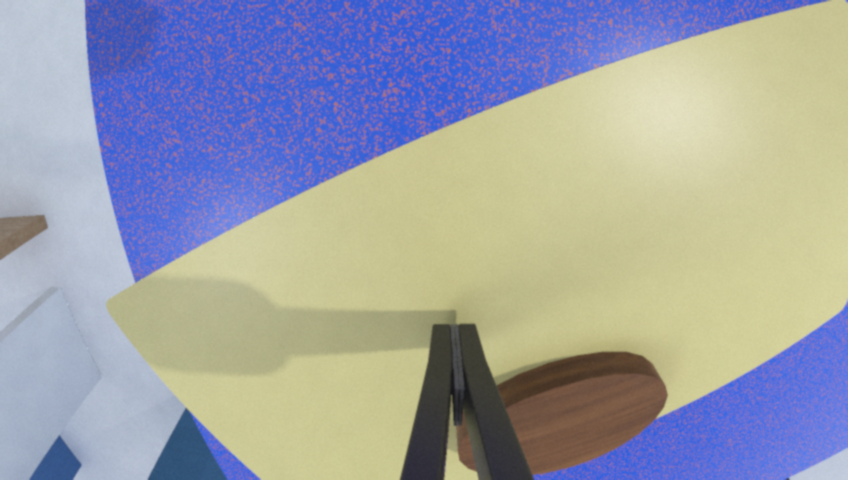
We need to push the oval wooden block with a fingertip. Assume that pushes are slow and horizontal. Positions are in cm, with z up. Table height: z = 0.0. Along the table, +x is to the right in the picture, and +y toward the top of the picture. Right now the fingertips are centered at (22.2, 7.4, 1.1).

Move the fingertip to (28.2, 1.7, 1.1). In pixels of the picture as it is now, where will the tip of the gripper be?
(554, 416)

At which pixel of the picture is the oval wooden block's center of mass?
(562, 420)

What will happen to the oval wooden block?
It slides along with almost no turn.
